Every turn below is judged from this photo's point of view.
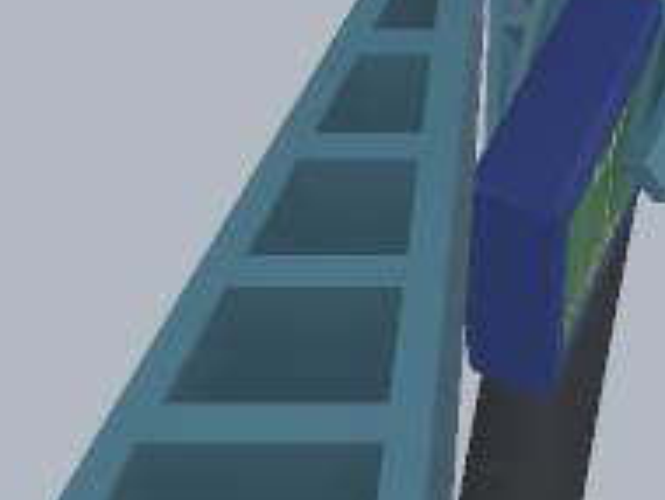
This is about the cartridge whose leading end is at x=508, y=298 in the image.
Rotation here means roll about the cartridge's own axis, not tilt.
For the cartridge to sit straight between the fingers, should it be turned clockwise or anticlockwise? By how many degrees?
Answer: Anticlockwise, 20 degrees
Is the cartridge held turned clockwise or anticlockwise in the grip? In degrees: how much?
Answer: Clockwise, 20 degrees
